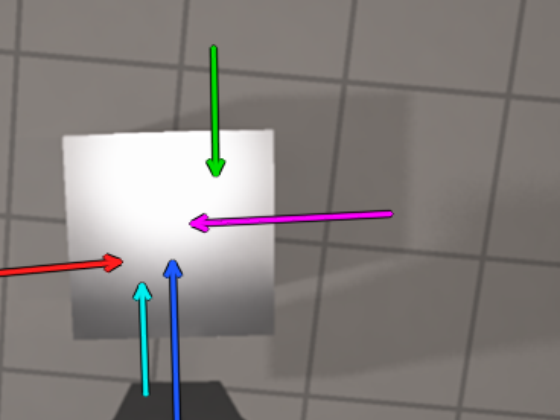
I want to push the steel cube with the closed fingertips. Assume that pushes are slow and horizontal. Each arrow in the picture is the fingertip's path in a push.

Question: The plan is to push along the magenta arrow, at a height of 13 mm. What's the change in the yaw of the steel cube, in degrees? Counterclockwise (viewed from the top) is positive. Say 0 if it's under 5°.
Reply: 0
